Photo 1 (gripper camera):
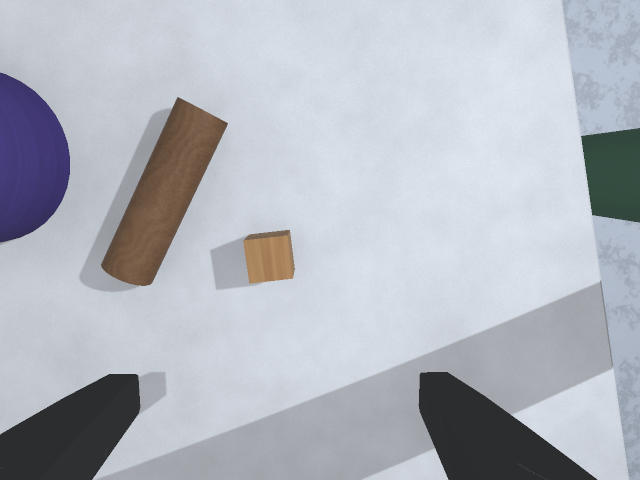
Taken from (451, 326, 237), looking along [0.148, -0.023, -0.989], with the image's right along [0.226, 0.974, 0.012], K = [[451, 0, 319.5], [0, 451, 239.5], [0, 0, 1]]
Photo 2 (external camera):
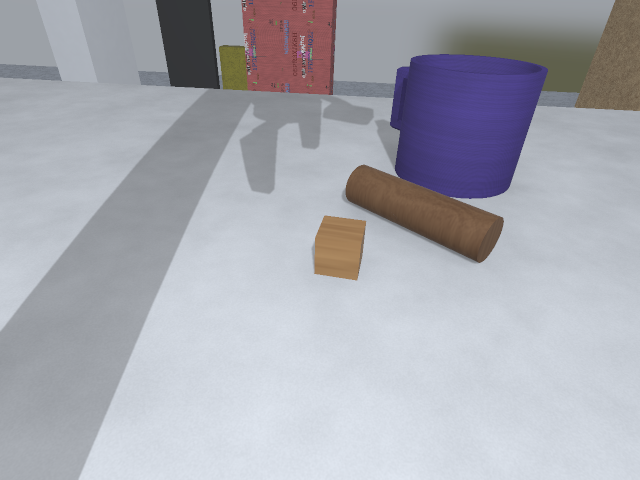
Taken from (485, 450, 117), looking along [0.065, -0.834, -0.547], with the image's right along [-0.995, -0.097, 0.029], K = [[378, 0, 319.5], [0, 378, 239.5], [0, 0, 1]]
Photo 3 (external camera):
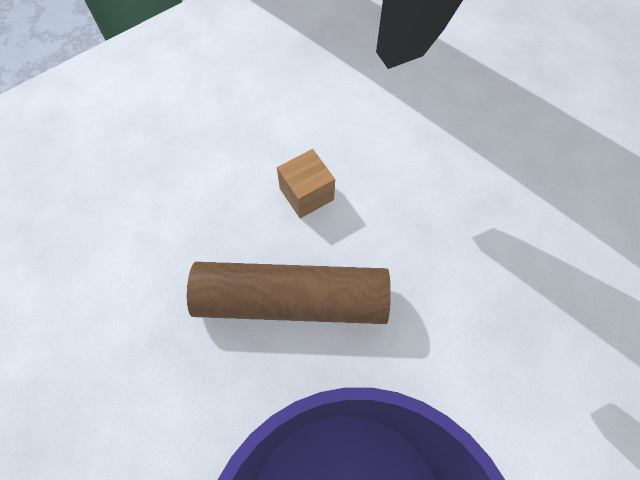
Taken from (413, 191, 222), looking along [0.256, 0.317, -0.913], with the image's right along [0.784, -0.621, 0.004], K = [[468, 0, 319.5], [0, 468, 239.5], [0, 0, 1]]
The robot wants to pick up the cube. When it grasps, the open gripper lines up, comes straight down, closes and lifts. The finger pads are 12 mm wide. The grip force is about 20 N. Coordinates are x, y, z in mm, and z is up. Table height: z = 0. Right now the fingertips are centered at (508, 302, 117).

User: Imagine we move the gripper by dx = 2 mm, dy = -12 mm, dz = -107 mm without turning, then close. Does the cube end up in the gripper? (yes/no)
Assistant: no

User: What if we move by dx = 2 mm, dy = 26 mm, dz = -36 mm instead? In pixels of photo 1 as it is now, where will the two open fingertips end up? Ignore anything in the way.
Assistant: (248, 332) and (467, 331)

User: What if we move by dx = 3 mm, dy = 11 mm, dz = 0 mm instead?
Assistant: (181, 393) and (460, 391)
